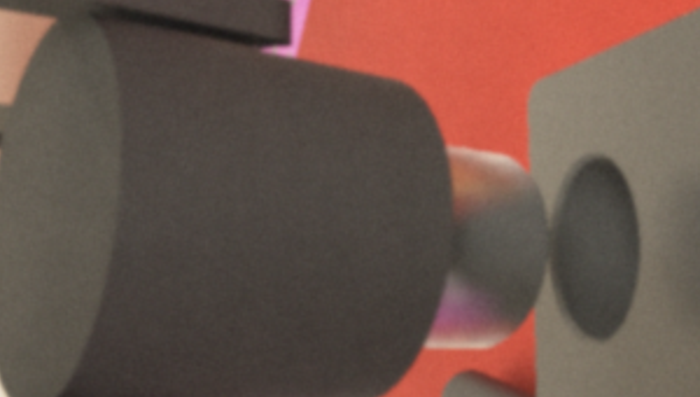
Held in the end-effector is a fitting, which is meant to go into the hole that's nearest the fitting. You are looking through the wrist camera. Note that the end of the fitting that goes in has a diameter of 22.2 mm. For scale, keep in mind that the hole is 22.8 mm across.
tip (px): (494, 251)
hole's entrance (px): (591, 248)
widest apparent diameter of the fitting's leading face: 183 px
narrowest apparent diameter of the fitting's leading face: 103 px
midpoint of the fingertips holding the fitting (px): (276, 224)
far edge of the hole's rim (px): (551, 248)
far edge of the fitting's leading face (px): (445, 250)
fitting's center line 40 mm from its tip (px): (80, 212)
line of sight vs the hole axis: 63°
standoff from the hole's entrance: 13.6 mm
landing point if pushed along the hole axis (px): (602, 251)
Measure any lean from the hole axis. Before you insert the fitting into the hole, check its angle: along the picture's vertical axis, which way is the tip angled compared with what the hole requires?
Down
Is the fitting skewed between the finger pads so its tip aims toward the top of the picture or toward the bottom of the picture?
down
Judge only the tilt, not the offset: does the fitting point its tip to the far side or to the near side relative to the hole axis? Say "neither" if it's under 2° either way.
far side
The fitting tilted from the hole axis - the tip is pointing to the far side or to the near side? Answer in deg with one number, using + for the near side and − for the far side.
-10
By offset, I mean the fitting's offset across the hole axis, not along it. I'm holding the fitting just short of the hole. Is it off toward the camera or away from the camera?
It's off toward the camera.
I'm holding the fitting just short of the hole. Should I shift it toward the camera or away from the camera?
I should shift it away from the camera.
